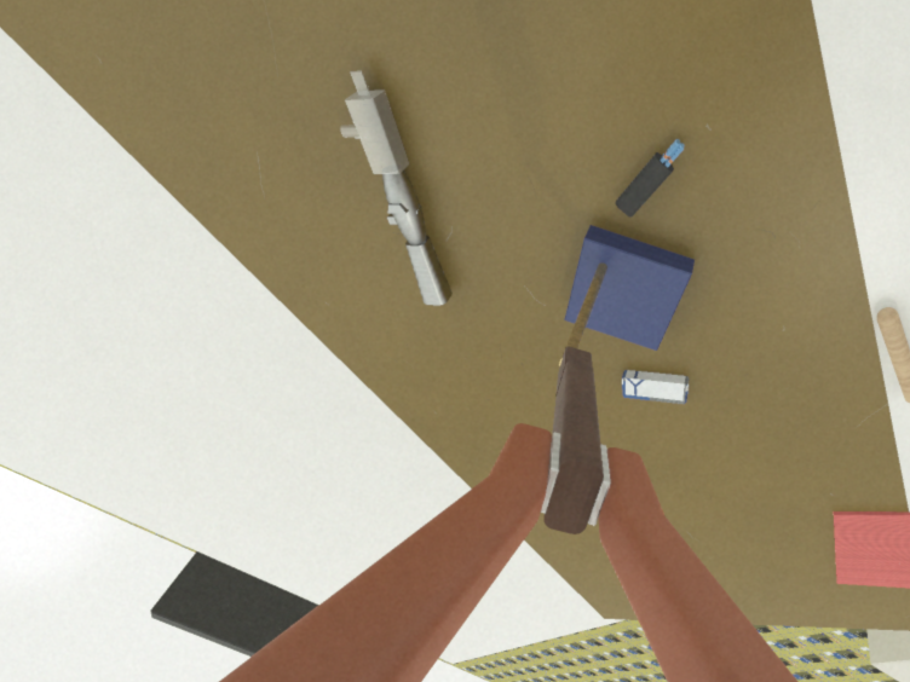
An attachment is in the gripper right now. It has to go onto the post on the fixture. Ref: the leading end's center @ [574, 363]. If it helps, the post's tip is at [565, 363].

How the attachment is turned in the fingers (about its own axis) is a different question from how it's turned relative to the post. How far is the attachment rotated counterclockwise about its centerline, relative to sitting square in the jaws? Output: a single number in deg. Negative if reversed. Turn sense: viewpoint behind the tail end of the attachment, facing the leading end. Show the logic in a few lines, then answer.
Across its leading end, its midline runs from [561, 360] to [587, 367]
Square in the fingers, that would run from [561, 360] to [587, 367]
So it's rolled about 0°
Answer: 0

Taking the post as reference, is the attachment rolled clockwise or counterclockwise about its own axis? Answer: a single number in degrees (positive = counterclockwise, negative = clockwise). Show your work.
Across its leading end, its midline runs from [561, 360] to [587, 367]
Matched to the post, that would run from [561, 360] to [587, 366]
So it's rolled about 1° clockwise
Answer: -1

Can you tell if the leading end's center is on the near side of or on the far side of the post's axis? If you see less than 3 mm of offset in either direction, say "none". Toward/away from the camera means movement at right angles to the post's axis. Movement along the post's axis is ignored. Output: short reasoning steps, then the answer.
Leading end at [574, 363], post at [565, 363]
Gap along the axis ≈ 2.8 mm
Pushed straight on, it lands at [576, 357]
Its miss has a component of 9.6 px to the near side
Scale that way ≈ 2.13 px/mm
Offset = 9.6 / 2.13 = 4.5 mm
Answer: near side

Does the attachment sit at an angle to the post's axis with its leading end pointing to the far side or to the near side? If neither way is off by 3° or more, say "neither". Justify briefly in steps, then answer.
If it were straight, the attachment would be seen about 45° from end-on
It's seen about 17° from end-on
Its tail end leans 45 - 17 = 28° to the near side, so its leading end points to the far side
Answer: far side

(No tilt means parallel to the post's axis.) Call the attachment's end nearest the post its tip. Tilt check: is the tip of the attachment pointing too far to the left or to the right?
left

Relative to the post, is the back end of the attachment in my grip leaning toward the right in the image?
Yes
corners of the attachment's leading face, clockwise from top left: [566, 345], [591, 352], [582, 381], [557, 374]
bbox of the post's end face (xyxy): [559, 357, 571, 369]
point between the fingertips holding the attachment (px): [574, 458]
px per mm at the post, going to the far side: 2.1
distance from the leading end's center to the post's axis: 5.3 mm
